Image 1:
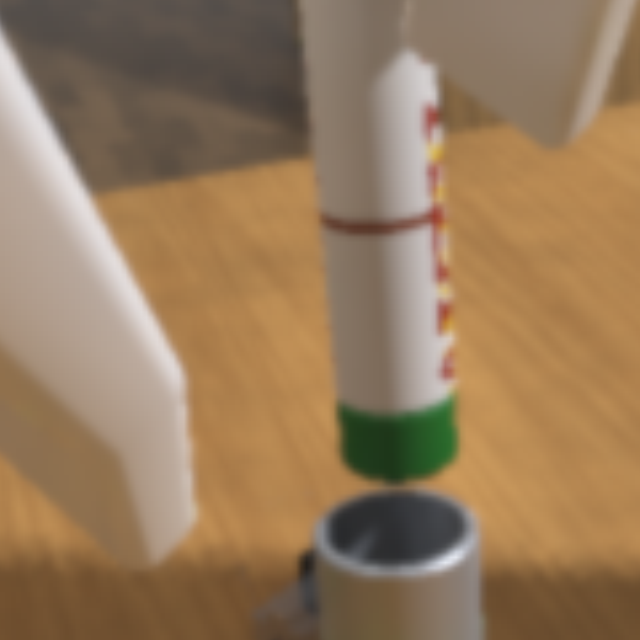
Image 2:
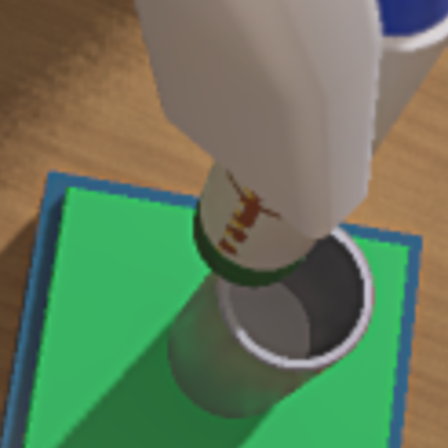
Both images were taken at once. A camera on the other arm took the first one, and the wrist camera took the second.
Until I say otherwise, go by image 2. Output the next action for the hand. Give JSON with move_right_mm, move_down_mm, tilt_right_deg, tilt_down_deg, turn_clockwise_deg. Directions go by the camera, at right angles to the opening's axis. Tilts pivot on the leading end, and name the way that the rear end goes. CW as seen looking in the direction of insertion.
{"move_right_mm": 6.1, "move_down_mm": 5.8, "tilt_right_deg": 3, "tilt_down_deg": 2, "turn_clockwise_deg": 0}
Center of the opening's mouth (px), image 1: [395, 527]
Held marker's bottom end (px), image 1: [399, 461]
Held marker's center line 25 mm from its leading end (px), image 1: [384, 254]
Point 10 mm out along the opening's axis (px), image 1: [390, 449]
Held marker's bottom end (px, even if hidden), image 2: [250, 230]
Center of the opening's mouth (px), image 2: [297, 290]
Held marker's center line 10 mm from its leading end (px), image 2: [263, 206]
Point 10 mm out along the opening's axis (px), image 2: [316, 272]
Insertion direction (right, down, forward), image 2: [-0.19, 0.27, 0.94]
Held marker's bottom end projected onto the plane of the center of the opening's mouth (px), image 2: [245, 238]
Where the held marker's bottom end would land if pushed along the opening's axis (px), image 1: [401, 489]
